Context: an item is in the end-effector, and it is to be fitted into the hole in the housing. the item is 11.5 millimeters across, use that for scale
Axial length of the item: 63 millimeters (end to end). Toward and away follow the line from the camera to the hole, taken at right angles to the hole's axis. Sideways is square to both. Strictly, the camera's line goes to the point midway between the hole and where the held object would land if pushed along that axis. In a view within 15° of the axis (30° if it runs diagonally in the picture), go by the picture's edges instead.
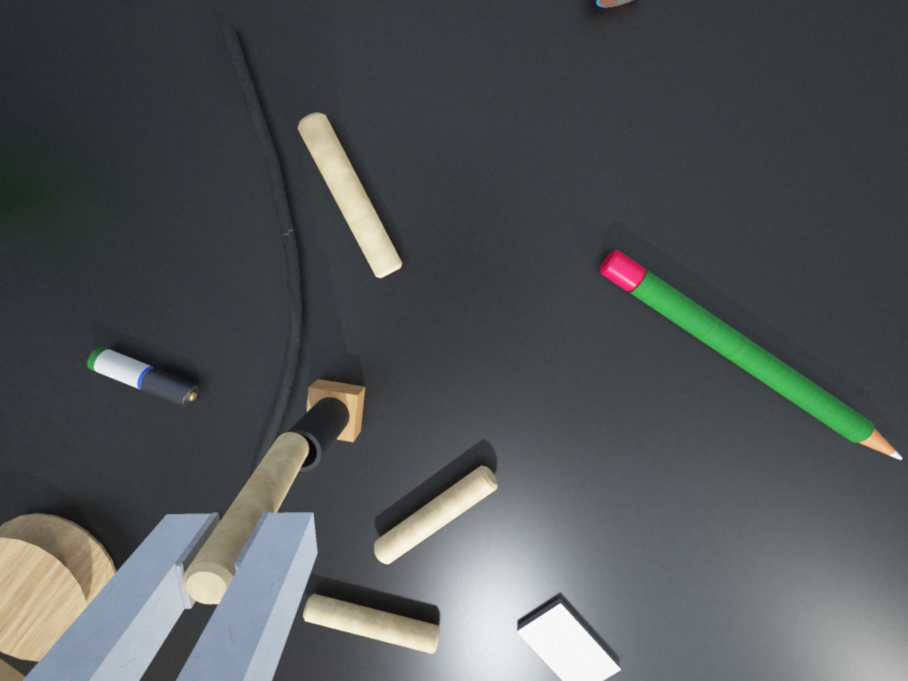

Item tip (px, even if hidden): x=293, y=445
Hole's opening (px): x=299, y=451
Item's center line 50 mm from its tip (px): x=231, y=546
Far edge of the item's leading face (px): x=285, y=453
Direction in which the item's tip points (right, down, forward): [-0.01, -0.29, 0.96]

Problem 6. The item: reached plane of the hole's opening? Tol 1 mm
Yes
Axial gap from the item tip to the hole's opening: 0.1 cm
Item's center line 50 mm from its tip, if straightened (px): x=211, y=533
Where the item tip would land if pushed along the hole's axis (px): x=293, y=444

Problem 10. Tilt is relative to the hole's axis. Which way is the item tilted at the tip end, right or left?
Left

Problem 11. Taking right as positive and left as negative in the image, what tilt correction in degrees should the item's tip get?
7°
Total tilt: 7°
